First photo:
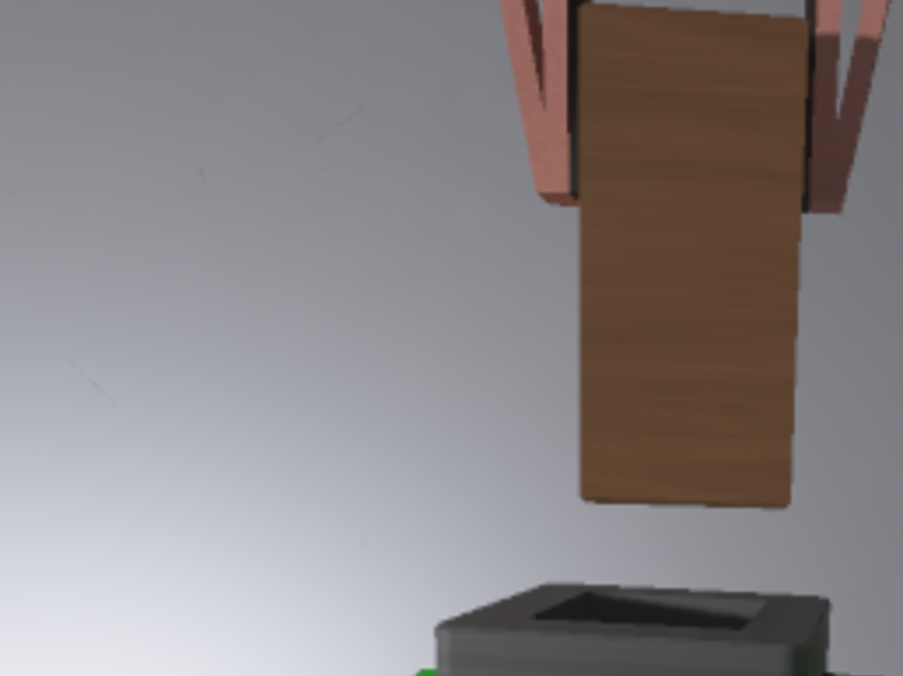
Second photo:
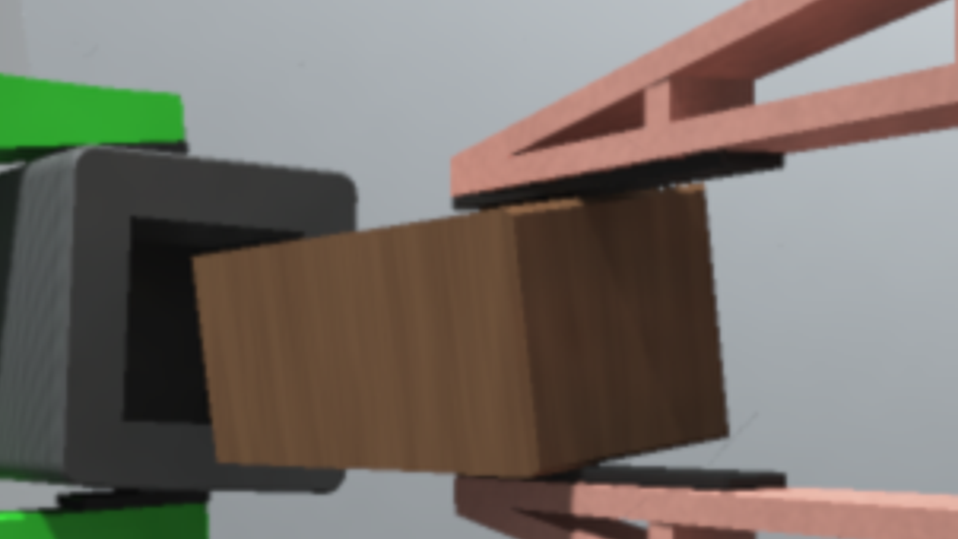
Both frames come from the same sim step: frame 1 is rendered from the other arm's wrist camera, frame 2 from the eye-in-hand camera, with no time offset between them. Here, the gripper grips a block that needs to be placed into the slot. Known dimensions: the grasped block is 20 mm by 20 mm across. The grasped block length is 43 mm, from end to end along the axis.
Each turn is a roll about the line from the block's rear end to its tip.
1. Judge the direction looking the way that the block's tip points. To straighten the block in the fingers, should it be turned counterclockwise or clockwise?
clockwise
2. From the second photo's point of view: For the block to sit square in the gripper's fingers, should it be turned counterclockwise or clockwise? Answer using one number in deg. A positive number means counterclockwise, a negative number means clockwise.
-7
